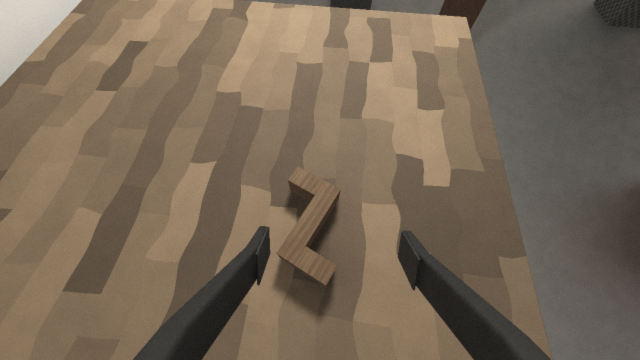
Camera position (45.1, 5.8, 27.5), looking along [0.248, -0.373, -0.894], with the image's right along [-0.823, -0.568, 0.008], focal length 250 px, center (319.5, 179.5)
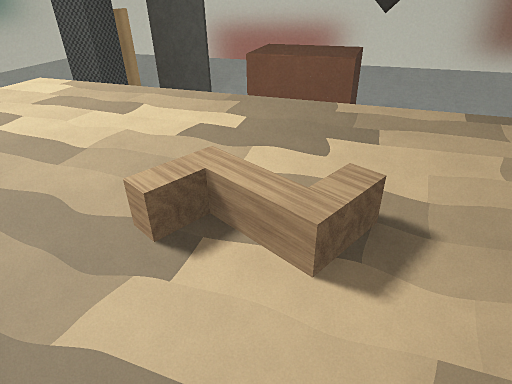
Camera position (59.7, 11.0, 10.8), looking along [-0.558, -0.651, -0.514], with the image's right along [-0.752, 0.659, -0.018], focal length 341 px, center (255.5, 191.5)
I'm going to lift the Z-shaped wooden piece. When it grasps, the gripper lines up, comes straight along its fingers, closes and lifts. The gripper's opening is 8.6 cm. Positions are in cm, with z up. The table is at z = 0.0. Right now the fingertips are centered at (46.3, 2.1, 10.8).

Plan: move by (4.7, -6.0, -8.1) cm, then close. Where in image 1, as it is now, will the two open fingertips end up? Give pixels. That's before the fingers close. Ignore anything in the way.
(284, 187) and (363, 190)

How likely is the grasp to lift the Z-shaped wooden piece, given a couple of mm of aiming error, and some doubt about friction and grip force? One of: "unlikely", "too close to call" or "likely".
too close to call
